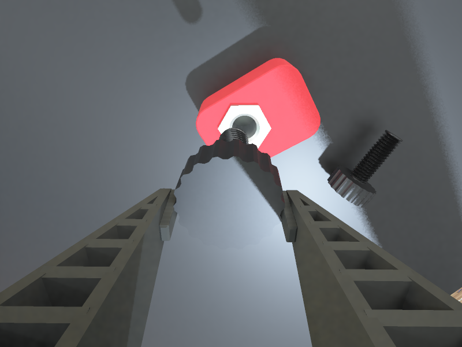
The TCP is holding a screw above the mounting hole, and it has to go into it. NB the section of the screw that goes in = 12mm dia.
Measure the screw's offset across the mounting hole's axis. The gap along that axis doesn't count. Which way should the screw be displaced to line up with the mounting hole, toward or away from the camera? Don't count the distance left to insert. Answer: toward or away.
away
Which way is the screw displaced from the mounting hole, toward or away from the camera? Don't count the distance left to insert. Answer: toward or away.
toward
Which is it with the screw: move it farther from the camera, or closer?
Move it farther from the camera, 11 mm.
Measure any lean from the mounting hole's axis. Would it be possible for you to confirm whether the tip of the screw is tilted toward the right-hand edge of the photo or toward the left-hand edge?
It is tilted toward the right-hand edge.
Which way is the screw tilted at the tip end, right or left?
Right
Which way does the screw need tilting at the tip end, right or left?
Left
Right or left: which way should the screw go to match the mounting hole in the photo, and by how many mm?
Right, 5 mm
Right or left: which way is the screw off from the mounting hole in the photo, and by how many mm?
Left, 5 mm
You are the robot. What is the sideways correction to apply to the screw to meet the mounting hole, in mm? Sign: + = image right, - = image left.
+5 mm
